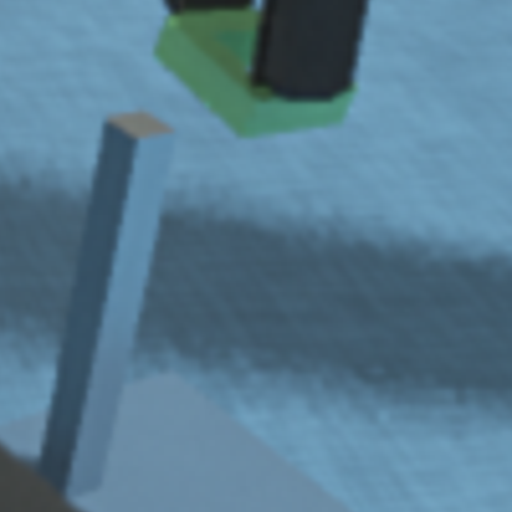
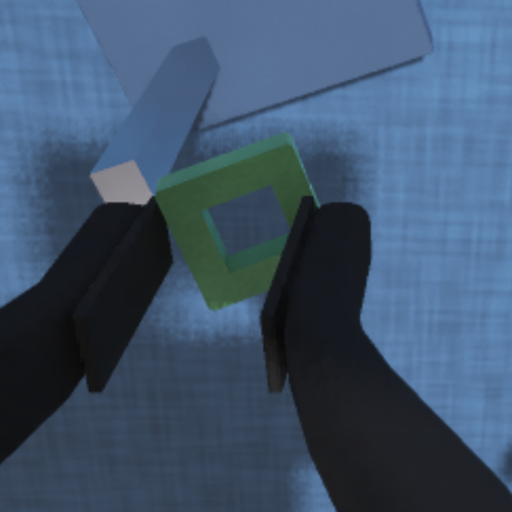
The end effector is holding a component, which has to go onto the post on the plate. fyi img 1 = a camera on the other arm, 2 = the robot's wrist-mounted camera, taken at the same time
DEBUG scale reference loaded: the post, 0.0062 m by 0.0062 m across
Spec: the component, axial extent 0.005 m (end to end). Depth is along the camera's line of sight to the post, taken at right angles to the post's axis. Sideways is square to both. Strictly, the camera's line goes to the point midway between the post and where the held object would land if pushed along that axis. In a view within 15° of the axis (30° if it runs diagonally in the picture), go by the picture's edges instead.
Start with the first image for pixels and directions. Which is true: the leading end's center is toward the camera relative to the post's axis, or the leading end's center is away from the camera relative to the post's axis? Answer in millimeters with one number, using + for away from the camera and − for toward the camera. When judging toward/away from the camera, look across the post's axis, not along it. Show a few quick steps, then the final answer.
The first image: leading end at (247, 90), post at (140, 124)
The second image: leading end at (249, 213), post at (122, 187)
Let g be the gap along the axis, d the offset away from the first image's camera, and s the offset to the right in the first image
s ≈ 11.0 mm
In the first image it looks 5.8 mm out along the axis: 0.92 g + 0.4 d - 0.01 s = 5.8
In the second image it looks 13.9 mm across the axis (right is positive): -1.0 d - 0.07 s = 13.9
Solving: g = 12.8 mm, d = -14.7 mm
Final answer: -14.7
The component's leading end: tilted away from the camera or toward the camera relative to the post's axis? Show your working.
Leading end at (247, 90)
10 mm back along its center line: (279, 11)
If it were straight, that would be at (265, 3)
The difference has a component of 3.1 px toward the camera
At about 3.13 px/mm, that's 3.1 / 3.13 = 1.0 mm
Its rear end leans asin(1.0 / 10) = 6° that way, so its leading end points away from the camera
Final answer: Away
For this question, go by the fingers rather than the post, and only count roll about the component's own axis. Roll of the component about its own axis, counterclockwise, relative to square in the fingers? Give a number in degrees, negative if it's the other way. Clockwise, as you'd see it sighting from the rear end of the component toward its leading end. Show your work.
Across its leading end, its midline runs from (201, 48) to (294, 133)
Square in the fingers, that would run from (219, 48) to (276, 134)
So it's rolled about 17° counterclockwise
Final answer: 17
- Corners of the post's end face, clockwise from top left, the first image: (104, 117), (143, 109), (177, 131), (138, 139)
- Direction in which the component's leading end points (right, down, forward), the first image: [-0.23, 0.79, 0.57]
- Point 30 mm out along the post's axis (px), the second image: (49, 316)
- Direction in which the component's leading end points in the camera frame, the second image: [-0.24, -0.35, 0.91]
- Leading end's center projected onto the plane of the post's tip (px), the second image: (262, 167)
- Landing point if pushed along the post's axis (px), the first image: (223, 196)
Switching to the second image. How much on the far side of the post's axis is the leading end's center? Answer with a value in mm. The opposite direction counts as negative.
-10.4
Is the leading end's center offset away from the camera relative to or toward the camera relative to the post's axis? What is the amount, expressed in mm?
Toward, 10.4 mm
